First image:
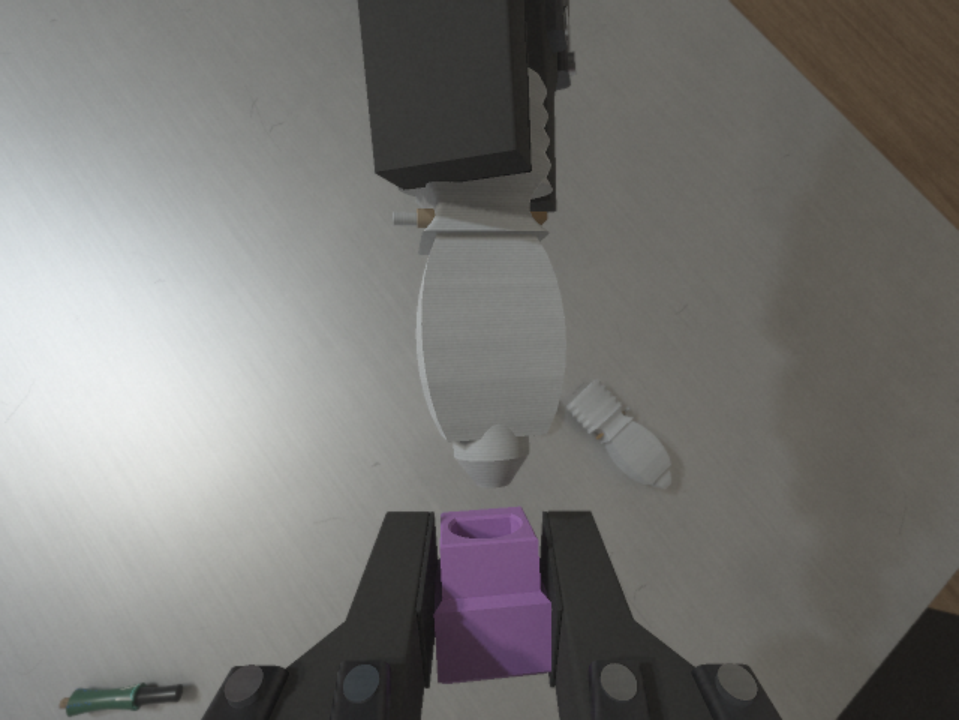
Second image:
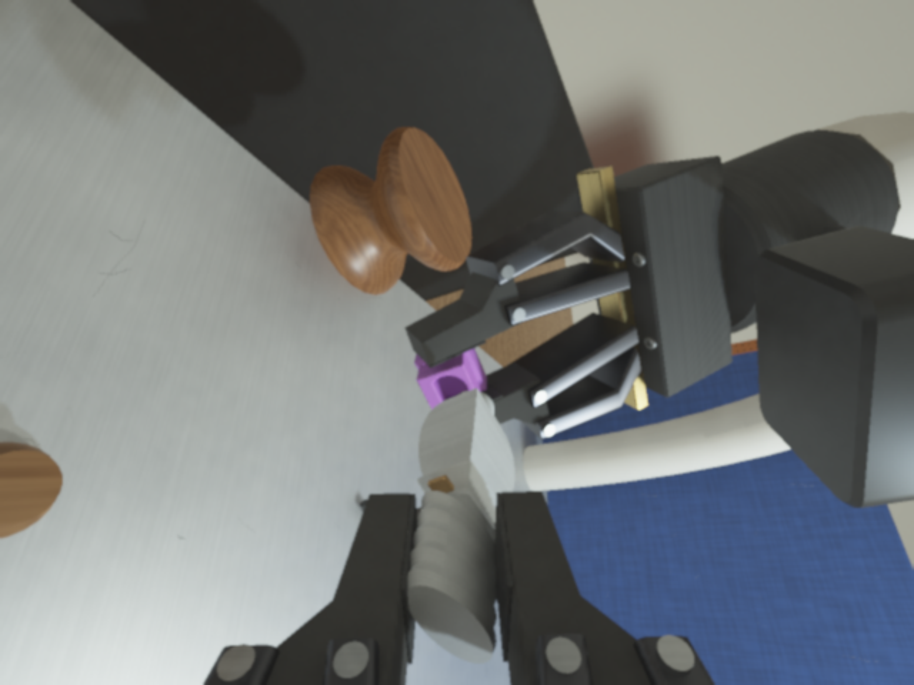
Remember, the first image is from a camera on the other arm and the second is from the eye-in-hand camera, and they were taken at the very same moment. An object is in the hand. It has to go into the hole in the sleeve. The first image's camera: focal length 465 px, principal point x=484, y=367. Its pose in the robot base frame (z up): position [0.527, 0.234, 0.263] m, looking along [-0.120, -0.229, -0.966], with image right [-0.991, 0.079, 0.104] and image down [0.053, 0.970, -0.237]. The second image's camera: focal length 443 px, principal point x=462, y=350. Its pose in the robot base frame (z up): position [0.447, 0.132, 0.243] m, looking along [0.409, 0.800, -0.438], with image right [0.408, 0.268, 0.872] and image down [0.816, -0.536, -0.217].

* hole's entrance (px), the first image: x=485, y=523
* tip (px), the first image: x=493, y=484
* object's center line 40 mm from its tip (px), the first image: x=480, y=248
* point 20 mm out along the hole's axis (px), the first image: x=480, y=418
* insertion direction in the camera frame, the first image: [0.05, 1.00, 0.04]
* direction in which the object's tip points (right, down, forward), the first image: [0.05, 1.00, -0.02]
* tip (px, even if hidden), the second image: x=473, y=398
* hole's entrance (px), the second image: x=449, y=392
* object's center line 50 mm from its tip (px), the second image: x=460, y=533
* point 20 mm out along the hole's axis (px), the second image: x=445, y=429
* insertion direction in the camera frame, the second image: [0.03, -0.46, 0.89]
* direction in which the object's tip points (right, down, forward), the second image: [0.08, -0.48, 0.87]
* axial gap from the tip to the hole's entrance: 10 mm
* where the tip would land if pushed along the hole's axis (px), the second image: x=473, y=381
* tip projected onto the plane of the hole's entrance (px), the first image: x=496, y=543
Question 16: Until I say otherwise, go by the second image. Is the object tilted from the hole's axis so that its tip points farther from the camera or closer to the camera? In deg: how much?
closer, 1.5 deg
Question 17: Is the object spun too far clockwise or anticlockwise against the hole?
anticlockwise
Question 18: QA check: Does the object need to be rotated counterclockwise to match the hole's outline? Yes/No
No
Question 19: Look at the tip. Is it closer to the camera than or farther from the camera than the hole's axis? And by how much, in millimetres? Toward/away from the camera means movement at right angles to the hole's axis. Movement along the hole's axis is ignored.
closer, 5 mm
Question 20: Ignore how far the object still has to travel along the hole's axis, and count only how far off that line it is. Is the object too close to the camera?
Yes.
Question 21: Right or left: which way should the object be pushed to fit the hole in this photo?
It should be pushed to the left.
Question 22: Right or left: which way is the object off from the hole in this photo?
It's off to the right.
